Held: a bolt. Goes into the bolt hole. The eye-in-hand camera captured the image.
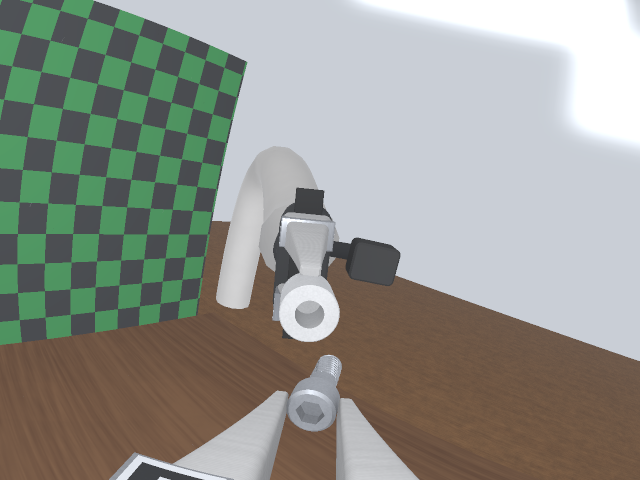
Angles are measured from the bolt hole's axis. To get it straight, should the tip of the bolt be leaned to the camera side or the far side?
Lean it 4° to the camera side.
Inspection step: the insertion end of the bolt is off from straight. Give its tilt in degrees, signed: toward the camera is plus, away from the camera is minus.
-4°
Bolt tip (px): x=329, y=365
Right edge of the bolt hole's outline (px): x=324, y=311
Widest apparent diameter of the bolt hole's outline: 30 px
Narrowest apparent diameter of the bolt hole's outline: 28 px
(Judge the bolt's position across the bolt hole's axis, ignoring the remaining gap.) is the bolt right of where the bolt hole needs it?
yes
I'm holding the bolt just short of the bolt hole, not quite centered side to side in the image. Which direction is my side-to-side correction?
Leftward.
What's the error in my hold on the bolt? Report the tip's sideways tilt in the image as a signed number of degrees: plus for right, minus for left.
15°
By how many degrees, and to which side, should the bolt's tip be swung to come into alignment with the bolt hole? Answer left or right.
15 degrees, left
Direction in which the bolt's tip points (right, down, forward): [0.22, -0.08, 0.97]
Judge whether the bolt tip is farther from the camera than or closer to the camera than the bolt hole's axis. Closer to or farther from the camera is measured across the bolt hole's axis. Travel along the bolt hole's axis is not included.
Farther
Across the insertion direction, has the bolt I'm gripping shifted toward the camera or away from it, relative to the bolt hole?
It has shifted away from the camera.
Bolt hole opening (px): x=309, y=314
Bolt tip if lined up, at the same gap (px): x=309, y=315
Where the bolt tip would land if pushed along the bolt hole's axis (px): x=329, y=364
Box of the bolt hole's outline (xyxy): [294, 300, 324, 328]
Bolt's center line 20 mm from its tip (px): x=319, y=389
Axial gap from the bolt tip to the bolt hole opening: 1.3 mm
